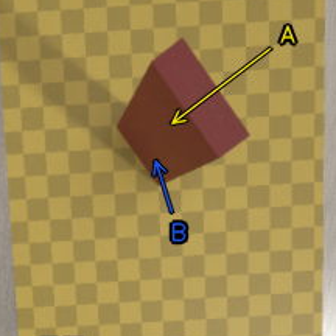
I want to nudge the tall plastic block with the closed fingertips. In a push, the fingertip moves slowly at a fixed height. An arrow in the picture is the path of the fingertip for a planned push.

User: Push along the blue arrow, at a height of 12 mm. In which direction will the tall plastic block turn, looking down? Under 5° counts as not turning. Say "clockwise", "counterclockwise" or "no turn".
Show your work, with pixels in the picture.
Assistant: The push goes from [171, 212] to [156, 161].
In the picture, it goes mostly up.
The center of mass is at [167, 130]. Projected to the push's height, it's at [150, 145].
The push's line passes through the center of mass.
Pushing up, through the center of mass, slides it with almost no turn.
Answer: no turn
